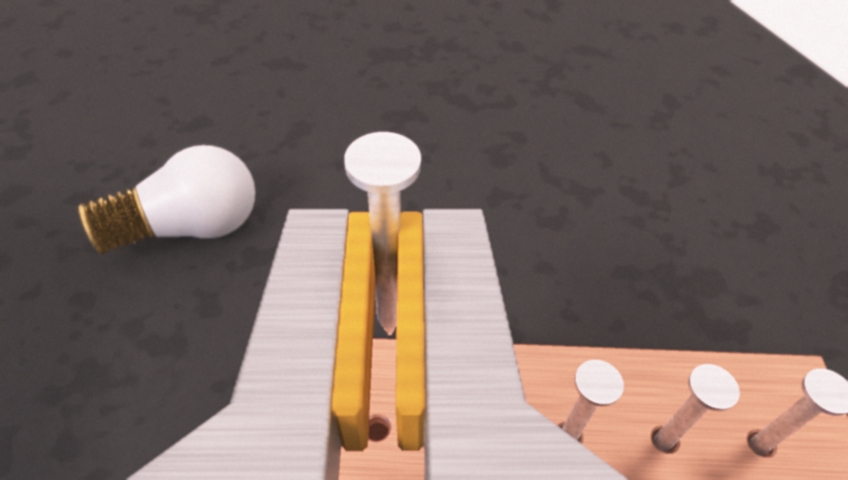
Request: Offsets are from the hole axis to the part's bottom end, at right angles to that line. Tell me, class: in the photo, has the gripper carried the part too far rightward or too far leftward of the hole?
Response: It has carried it too far rightward.
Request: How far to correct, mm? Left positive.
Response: 3 mm
